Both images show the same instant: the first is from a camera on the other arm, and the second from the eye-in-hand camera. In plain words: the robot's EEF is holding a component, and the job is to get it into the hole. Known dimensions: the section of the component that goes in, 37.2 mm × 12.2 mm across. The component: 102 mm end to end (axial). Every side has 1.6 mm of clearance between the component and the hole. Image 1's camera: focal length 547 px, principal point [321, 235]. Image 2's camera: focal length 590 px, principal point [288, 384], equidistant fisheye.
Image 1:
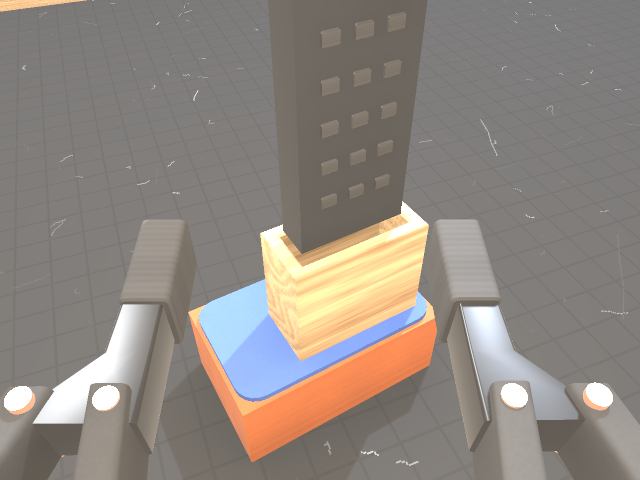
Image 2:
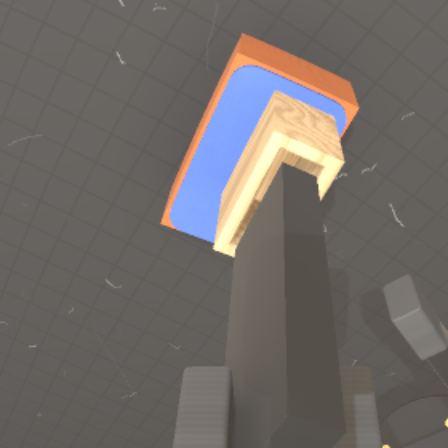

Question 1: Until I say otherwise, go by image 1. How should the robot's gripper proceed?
It's lined up and straight, so guide it straight in.
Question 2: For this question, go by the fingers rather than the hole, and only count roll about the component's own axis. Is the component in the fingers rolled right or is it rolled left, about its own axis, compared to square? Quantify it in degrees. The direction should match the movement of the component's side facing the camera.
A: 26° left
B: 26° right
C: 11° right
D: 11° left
A
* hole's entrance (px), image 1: [345, 228]
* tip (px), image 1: [342, 222]
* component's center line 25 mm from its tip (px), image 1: [345, 158]
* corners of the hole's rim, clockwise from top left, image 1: [279, 235], [382, 196], [409, 220], [302, 265]
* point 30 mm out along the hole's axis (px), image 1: [347, 151]
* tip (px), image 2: [274, 214]
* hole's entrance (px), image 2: [275, 207]
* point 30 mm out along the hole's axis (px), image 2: [275, 258]
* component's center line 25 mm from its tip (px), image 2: [274, 256]
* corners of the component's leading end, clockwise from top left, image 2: [282, 161], [317, 176], [267, 261], [235, 249]
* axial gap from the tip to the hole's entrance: 2.9 mm
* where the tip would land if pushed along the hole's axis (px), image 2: [274, 209]
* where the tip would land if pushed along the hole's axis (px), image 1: [342, 229]
